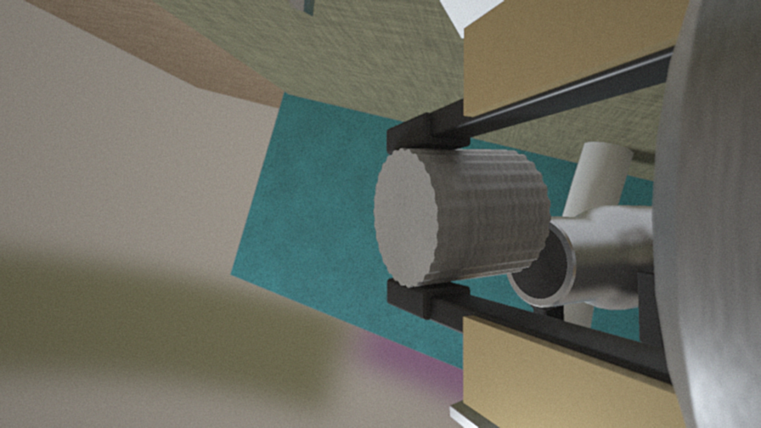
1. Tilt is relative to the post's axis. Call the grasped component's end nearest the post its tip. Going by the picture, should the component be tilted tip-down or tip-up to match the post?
tip-down

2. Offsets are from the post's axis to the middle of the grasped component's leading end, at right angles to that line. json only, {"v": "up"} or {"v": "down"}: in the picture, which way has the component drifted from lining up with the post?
{"v": "up"}

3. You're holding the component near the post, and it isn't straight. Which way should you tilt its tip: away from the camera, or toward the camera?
away

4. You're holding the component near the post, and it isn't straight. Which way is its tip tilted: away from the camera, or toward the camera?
toward

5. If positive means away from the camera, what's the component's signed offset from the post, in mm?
+1.9 mm
